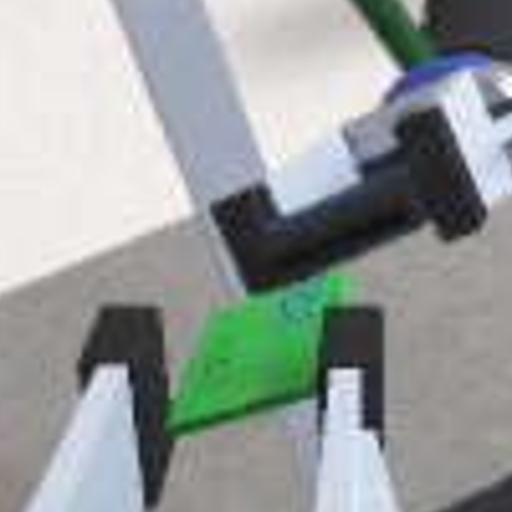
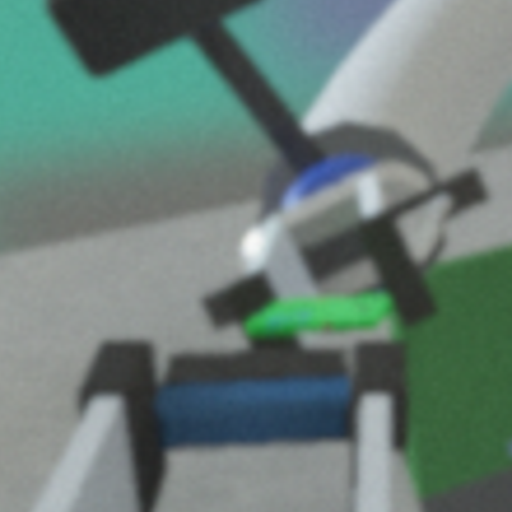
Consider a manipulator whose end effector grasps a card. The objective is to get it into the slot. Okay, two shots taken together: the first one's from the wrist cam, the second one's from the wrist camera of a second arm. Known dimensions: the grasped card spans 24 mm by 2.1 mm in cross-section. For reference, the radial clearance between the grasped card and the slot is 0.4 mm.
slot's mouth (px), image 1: (339, 241)
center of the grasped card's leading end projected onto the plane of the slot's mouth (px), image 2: (313, 364)

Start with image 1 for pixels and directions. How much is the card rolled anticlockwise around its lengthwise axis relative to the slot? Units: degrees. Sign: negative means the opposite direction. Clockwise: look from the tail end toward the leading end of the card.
-2.0
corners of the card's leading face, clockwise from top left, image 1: (211, 310), (346, 267), (352, 278), (217, 321)

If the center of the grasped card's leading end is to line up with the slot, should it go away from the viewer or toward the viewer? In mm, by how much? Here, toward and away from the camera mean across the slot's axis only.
5.5 mm toward

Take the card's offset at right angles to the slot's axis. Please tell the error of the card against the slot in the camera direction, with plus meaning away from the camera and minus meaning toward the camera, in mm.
+5.5 mm

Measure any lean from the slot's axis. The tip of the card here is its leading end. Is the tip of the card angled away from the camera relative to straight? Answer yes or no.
no

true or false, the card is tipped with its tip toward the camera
true
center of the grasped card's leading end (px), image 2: (311, 327)

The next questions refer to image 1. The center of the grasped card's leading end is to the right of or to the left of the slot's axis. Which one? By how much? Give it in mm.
7.1 mm left

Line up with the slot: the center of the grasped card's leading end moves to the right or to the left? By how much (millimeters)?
7.1 mm right

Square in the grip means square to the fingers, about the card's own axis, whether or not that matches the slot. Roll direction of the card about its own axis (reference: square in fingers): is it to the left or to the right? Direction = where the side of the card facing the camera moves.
left
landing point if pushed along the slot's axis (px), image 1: (291, 260)
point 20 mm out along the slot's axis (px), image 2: (262, 329)
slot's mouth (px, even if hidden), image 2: (259, 368)

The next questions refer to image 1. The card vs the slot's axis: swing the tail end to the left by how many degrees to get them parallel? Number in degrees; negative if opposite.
-2.1
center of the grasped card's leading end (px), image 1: (281, 294)

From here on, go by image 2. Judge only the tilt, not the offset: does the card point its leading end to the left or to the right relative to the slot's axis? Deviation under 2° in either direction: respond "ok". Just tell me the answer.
left

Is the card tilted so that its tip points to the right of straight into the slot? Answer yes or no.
no
